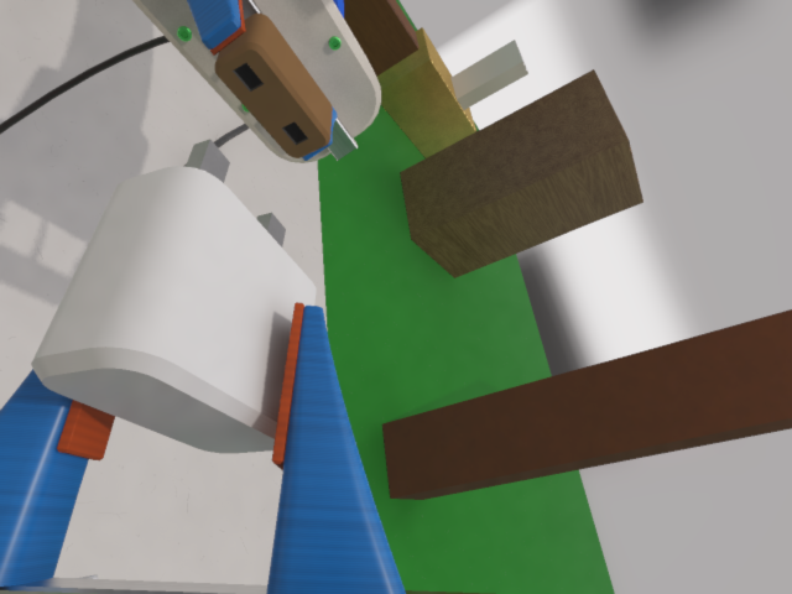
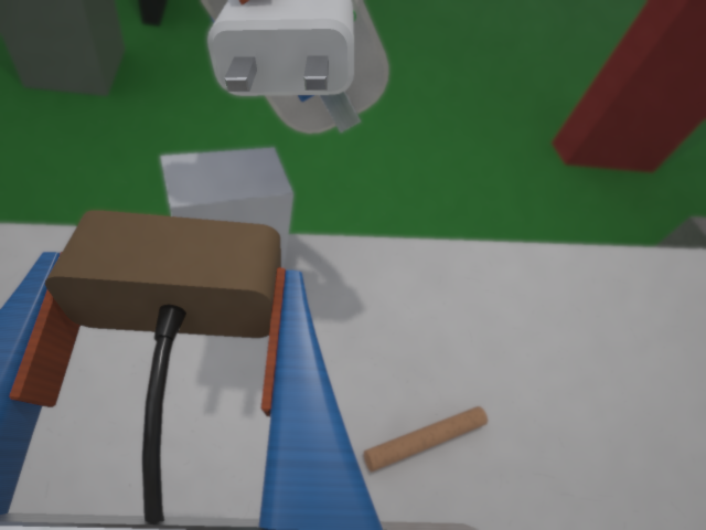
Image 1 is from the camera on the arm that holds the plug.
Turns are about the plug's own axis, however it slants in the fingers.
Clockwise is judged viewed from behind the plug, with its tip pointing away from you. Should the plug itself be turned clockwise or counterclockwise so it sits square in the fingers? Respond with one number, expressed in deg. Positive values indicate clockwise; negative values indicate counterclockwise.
26

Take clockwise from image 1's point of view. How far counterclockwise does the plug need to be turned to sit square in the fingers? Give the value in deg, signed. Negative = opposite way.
-26

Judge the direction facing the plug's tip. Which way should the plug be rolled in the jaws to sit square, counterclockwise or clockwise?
Counterclockwise

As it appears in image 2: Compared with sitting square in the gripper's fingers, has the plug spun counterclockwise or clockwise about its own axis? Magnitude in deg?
26° clockwise
